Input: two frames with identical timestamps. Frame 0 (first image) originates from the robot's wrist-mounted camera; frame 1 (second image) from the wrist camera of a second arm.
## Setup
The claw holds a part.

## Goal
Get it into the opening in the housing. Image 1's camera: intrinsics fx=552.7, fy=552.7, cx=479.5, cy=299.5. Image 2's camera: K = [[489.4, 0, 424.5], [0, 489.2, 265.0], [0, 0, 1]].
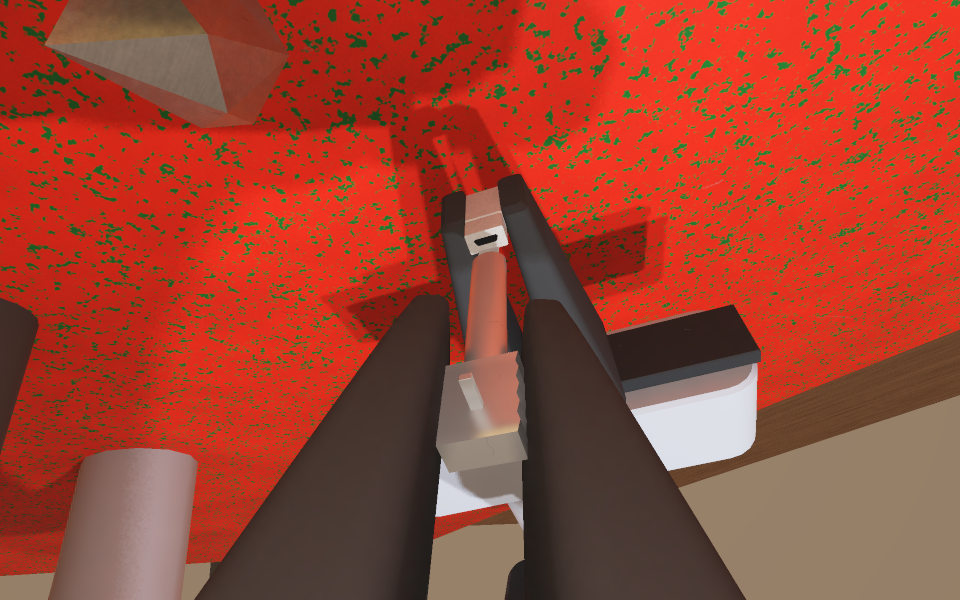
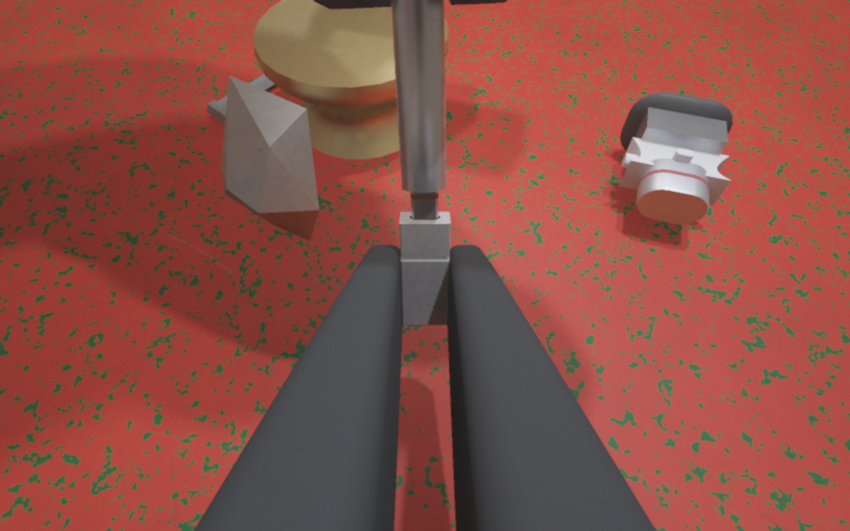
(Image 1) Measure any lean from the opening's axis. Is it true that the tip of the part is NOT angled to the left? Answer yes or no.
yes

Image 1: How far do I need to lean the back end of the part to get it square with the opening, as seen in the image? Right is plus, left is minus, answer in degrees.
2°

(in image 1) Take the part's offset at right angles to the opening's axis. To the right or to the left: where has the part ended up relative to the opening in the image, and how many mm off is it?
To the right, 0.7 mm

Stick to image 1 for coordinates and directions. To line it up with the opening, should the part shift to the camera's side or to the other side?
the camera's side

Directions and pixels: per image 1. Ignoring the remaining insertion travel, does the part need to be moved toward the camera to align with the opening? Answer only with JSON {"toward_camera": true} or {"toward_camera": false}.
{"toward_camera": true}
